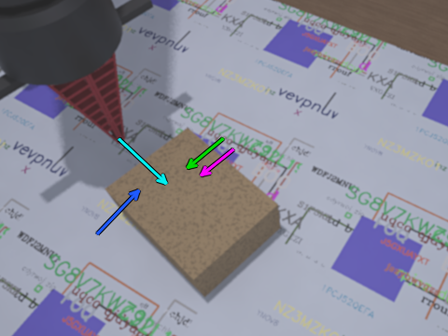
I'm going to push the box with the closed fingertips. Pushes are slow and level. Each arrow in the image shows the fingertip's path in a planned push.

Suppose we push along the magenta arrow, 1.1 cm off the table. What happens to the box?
It slides, and turns counterclockwise by about 10° (seen from above).
